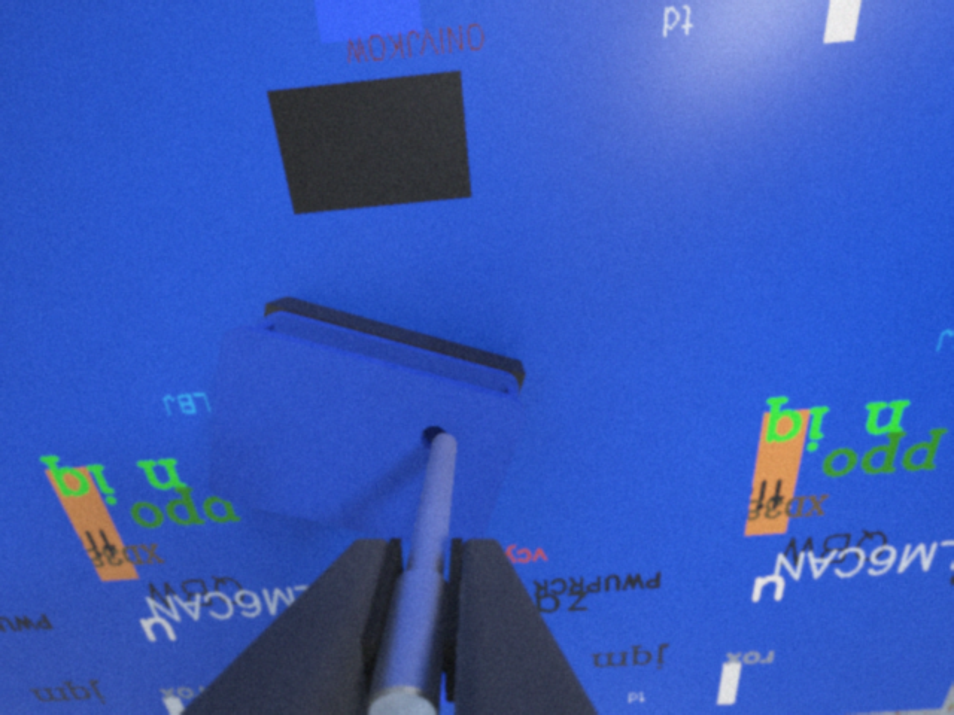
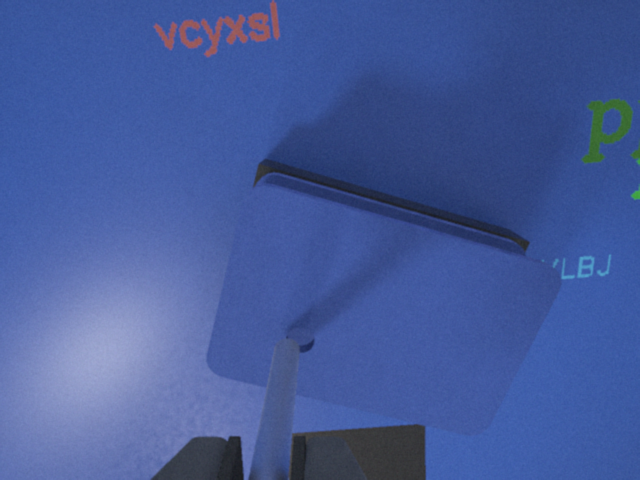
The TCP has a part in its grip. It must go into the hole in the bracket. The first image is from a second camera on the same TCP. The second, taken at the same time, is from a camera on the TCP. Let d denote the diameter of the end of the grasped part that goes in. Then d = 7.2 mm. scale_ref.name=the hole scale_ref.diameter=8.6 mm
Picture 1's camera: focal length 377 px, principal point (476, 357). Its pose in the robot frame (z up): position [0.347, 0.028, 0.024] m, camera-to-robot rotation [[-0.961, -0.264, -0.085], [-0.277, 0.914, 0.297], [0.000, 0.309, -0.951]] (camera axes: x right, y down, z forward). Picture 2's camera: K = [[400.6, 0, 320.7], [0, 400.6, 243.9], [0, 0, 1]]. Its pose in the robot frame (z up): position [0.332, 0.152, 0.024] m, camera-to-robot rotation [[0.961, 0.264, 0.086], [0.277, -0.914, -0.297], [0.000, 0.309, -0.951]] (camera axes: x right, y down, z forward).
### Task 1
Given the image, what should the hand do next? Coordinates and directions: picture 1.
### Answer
Shift the part 3.4 mm left and 1.0 mm to the far side. Then guide it straight in.
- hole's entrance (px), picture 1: (434, 438)
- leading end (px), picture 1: (444, 444)
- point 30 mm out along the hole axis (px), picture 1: (420, 503)
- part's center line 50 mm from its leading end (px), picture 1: (421, 596)
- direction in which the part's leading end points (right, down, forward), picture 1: [0.00, -0.31, 0.95]
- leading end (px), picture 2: (287, 349)
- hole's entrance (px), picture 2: (300, 340)
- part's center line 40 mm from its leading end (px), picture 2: (270, 466)
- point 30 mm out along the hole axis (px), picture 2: (293, 412)
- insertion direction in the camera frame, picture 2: [0.00, -0.31, 0.95]
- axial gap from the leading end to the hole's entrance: 4.2 mm
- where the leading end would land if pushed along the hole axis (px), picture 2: (288, 341)
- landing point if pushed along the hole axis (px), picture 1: (445, 437)
